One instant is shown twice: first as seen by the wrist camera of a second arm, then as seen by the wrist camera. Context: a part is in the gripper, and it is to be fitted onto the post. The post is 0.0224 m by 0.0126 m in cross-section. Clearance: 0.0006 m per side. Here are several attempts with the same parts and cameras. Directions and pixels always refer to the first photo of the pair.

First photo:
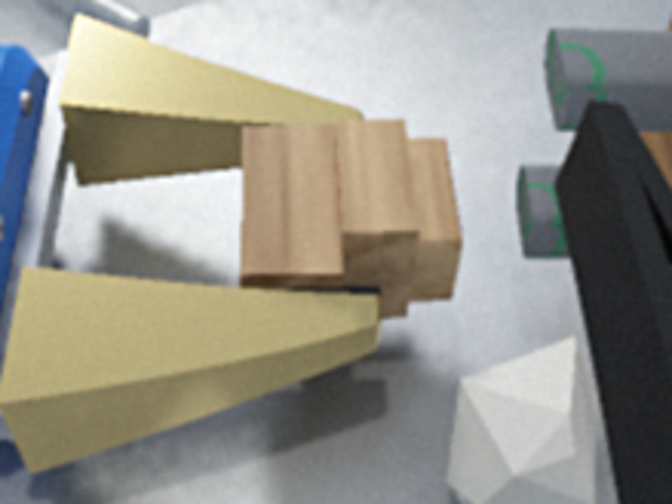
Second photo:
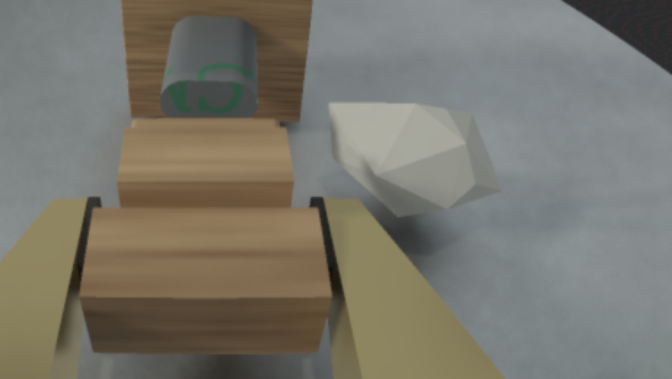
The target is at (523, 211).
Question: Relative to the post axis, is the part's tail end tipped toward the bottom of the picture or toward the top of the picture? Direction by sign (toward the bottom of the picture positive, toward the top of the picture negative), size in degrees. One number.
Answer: 2
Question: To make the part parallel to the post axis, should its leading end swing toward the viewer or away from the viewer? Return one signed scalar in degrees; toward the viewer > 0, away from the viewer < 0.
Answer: 2
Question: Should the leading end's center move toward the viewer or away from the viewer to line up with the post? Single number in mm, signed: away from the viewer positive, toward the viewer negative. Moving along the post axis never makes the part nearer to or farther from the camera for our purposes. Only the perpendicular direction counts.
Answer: -1.6
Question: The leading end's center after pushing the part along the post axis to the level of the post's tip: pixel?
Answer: (521, 218)

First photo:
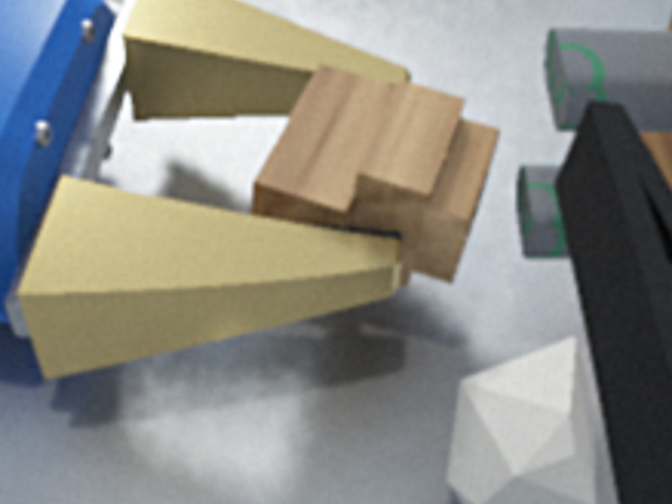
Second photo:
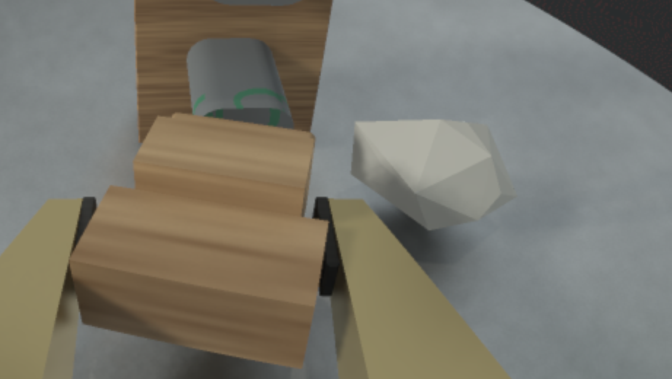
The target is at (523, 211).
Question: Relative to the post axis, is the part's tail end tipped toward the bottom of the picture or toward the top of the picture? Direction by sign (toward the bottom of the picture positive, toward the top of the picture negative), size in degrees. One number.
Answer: -16
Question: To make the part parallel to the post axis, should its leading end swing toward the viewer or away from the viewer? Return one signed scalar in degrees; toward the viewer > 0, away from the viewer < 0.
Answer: -10
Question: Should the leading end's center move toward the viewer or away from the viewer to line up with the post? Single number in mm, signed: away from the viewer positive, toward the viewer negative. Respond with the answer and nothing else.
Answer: -1.6
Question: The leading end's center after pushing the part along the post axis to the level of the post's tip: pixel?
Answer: (522, 206)

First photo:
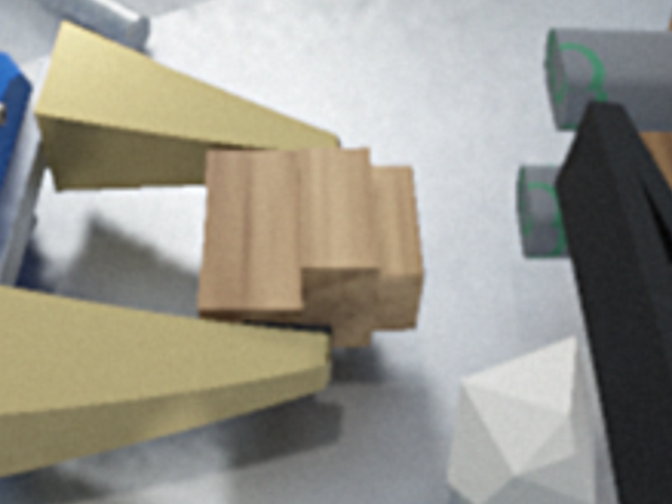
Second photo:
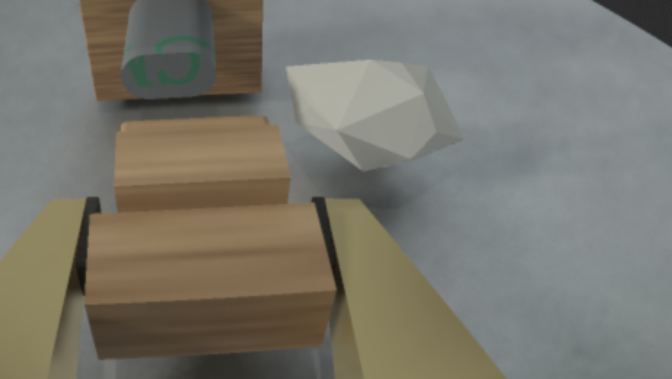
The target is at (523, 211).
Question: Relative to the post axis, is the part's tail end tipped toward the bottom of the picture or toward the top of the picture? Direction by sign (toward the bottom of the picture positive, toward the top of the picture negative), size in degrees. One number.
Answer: 2
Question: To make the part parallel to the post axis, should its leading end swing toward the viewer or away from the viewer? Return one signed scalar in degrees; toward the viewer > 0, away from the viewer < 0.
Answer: 1
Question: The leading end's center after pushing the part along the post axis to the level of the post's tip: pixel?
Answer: (522, 247)

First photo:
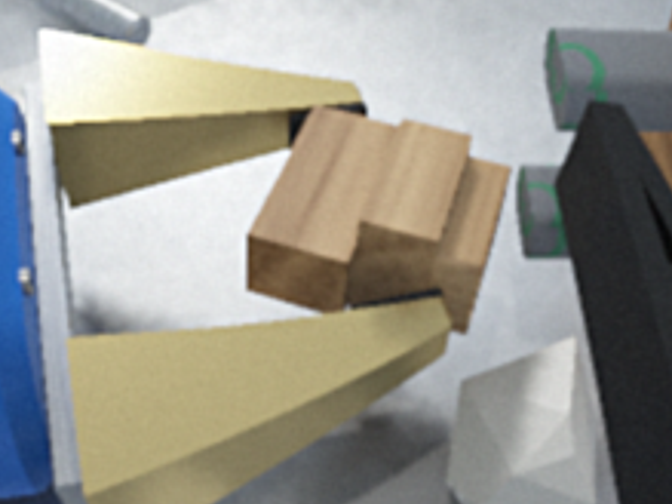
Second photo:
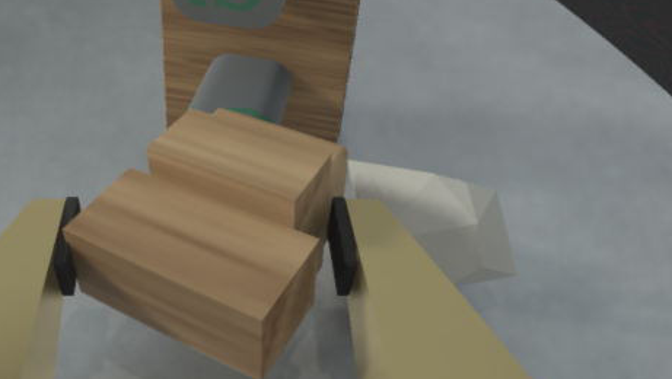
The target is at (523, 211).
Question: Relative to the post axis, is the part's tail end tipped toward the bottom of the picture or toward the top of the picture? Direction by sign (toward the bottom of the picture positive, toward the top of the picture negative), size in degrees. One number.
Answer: -14
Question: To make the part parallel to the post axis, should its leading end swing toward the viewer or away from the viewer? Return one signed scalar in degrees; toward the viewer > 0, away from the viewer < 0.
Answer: -11
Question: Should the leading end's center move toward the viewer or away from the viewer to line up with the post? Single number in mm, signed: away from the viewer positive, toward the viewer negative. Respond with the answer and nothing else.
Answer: 13.5
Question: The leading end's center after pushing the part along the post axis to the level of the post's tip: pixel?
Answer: (536, 250)
